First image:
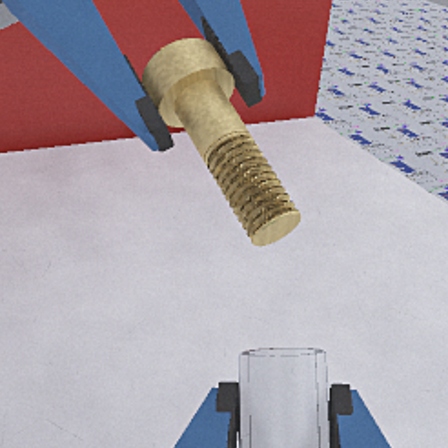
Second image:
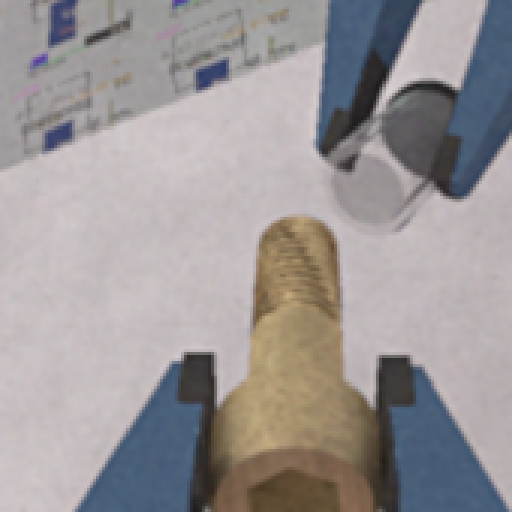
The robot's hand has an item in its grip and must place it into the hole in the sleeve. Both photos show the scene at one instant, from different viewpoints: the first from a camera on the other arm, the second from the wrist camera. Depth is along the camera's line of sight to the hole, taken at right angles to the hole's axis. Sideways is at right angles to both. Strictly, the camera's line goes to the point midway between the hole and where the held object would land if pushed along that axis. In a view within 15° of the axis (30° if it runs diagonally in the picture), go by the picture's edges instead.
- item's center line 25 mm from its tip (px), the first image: (234, 160)
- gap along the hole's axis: 32 mm

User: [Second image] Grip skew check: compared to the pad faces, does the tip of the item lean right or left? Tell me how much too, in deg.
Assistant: 0 degrees

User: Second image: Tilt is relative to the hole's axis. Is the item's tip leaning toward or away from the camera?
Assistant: It's leaning away from the camera.

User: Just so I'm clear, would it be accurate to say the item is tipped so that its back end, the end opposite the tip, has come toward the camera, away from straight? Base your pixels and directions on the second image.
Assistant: Yes
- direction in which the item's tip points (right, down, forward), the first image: [0.49, 0.81, -0.32]
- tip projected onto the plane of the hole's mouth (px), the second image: (368, 182)
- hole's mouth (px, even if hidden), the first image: (282, 352)

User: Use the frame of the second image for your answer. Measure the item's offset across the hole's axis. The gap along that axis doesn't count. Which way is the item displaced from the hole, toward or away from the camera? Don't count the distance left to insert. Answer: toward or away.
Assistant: toward

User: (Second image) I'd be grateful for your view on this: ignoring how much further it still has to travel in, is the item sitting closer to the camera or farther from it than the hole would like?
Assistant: closer
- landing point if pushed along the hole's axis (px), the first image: (280, 351)
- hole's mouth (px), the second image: (367, 189)
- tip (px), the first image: (277, 230)
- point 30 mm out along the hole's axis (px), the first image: (279, 240)

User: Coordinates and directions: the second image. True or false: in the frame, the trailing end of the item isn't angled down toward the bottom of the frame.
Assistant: False
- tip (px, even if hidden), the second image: (298, 247)
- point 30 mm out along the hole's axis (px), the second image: (302, 249)

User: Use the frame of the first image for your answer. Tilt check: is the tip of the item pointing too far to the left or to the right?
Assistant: right

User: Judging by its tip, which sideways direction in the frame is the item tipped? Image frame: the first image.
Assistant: Right

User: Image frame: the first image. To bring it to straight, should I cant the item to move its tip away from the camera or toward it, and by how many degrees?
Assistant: Tip away from the camera, 5°

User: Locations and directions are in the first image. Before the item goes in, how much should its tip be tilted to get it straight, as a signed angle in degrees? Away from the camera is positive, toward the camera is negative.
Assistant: +5°
